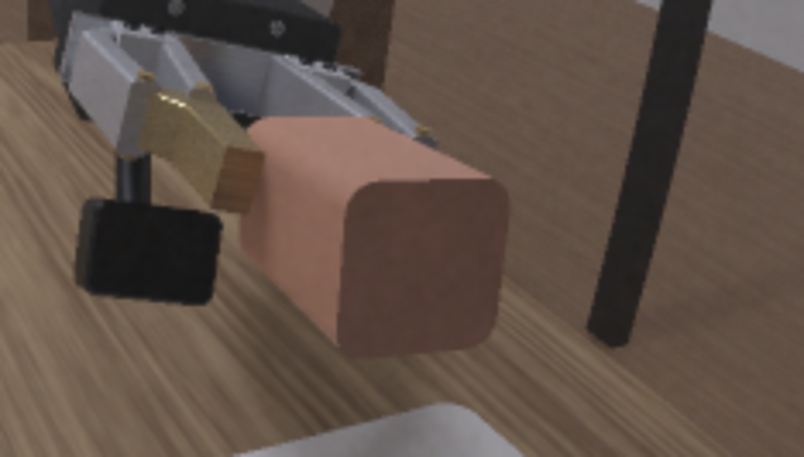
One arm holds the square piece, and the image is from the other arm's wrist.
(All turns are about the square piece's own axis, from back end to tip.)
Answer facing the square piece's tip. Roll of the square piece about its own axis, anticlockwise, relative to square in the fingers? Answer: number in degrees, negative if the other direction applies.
+11
